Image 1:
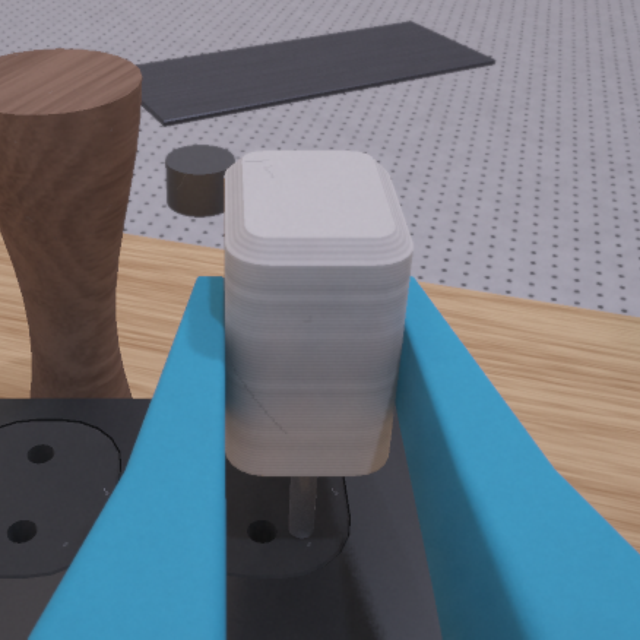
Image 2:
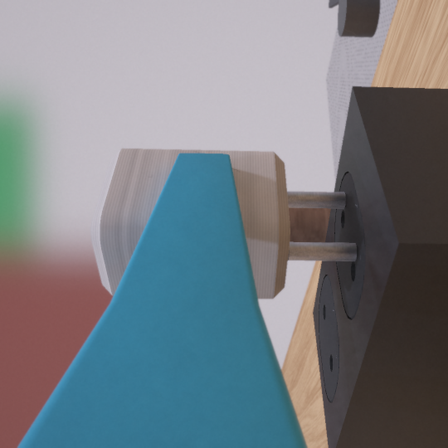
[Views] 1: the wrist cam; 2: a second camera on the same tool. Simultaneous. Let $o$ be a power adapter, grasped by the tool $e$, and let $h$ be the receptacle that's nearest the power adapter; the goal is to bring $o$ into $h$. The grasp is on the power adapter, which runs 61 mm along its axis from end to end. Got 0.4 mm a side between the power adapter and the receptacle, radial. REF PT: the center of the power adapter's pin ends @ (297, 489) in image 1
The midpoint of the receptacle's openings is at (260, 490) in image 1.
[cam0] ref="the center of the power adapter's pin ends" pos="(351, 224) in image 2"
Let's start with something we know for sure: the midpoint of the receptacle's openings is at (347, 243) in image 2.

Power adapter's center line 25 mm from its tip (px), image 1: (303, 380)
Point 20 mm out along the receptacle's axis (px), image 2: (271, 242)
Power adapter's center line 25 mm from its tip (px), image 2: (252, 223)
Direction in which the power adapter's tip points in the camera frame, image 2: [1.00, 0.02, 0.04]
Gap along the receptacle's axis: 0.2 mm
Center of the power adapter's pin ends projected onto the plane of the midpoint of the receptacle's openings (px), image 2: (351, 225)
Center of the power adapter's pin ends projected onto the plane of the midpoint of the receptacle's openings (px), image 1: (297, 490)
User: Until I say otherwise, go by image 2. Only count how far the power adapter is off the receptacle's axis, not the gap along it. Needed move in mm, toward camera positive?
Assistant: -4.6 mm
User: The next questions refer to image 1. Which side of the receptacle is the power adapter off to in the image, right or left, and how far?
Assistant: Right, 6.6 mm
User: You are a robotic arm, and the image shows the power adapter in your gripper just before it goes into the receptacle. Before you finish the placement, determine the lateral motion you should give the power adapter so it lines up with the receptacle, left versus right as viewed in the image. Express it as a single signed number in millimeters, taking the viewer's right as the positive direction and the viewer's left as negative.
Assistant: -6.6 mm
